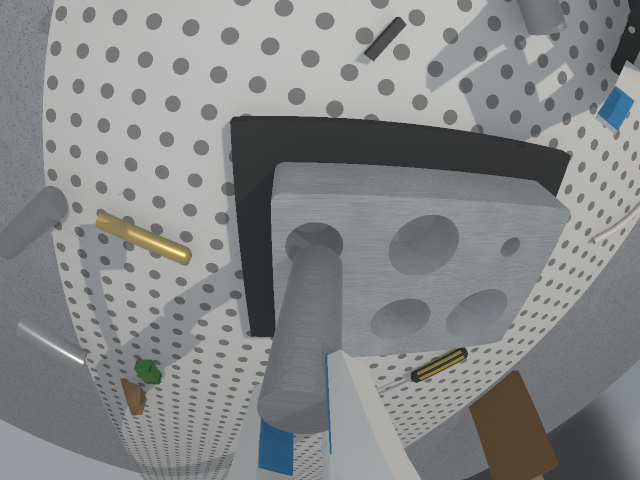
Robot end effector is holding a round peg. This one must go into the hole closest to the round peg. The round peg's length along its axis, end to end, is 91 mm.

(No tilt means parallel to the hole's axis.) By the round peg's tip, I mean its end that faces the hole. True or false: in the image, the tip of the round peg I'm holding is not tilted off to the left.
True

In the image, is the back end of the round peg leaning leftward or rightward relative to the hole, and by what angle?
Leftward, 7°

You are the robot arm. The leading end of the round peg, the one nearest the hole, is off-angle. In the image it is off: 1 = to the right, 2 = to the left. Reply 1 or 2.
1

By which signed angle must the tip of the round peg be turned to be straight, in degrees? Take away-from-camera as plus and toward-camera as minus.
-9°

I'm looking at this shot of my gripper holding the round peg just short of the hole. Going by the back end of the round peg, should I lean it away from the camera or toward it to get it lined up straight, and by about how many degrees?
Away from the camera, 9°

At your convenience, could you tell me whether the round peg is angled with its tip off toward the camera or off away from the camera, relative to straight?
Away

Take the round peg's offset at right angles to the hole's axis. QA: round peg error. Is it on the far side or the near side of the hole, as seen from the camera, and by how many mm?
Far side, 11.8 mm
